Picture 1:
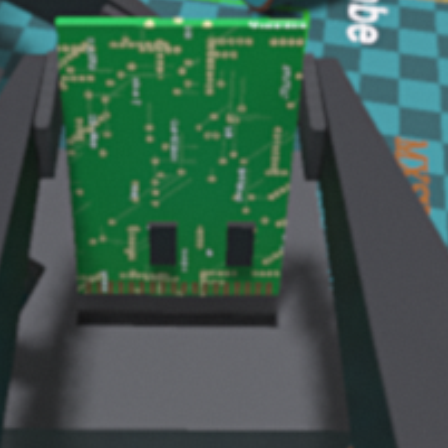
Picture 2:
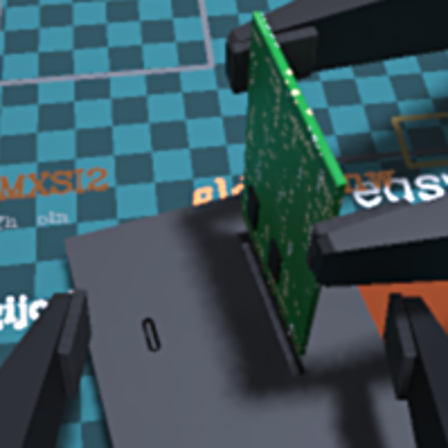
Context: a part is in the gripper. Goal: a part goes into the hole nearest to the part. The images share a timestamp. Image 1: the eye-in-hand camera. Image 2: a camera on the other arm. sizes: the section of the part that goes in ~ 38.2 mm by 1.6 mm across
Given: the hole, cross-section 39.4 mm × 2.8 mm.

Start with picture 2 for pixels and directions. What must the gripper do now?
It's lined up and straight, so slide it straight in.
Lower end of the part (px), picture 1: (178, 291)
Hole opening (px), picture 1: (177, 318)
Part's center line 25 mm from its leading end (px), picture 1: (179, 203)
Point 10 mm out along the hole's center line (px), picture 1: (177, 287)
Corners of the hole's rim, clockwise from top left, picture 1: (77, 311), (276, 313), (277, 326), (75, 324)
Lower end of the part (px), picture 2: (271, 282)
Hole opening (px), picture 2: (270, 299)
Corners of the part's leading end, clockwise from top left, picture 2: (241, 216), (247, 214), (304, 355), (297, 358)
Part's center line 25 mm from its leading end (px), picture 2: (278, 225)
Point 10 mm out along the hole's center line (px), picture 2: (273, 279)
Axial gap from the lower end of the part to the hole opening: 0.0085 m
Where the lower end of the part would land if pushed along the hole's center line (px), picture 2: (269, 298)
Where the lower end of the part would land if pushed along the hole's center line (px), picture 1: (178, 317)
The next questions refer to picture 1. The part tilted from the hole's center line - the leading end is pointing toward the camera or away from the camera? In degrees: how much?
0°
